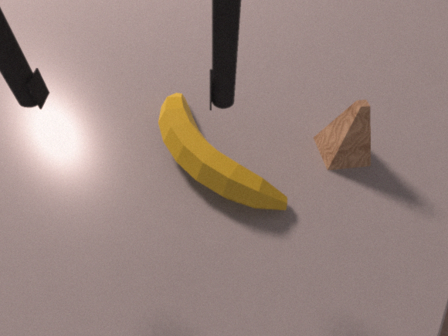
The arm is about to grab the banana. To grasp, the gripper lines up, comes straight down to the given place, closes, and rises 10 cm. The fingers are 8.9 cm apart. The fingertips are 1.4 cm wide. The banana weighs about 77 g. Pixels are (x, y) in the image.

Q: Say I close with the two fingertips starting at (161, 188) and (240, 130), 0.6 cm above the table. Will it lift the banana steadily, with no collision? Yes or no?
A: Yes
